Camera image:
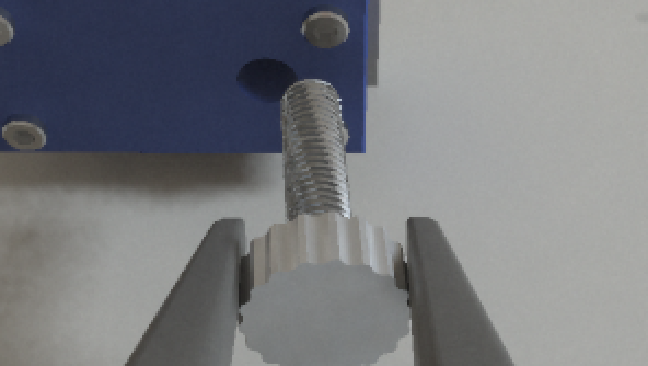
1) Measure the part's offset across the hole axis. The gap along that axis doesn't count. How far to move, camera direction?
1.1 mm away from the camera.

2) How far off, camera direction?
1.1 mm too close to the camera.

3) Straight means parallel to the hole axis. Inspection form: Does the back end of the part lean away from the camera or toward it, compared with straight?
The back end leans 7° toward the camera.

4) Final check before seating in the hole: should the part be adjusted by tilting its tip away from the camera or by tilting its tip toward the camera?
It should be adjusted by tilting its tip 7° toward the camera.

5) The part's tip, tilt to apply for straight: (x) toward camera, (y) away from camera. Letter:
x

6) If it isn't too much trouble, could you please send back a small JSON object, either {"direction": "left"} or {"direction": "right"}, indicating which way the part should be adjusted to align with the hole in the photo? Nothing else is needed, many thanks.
{"direction": "left"}

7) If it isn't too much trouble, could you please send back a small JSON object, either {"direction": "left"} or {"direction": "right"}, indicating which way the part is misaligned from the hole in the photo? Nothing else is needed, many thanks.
{"direction": "right"}

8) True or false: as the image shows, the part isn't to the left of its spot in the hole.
True

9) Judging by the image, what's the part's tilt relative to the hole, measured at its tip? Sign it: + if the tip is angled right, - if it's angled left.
-3°

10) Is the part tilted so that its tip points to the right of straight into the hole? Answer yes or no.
no
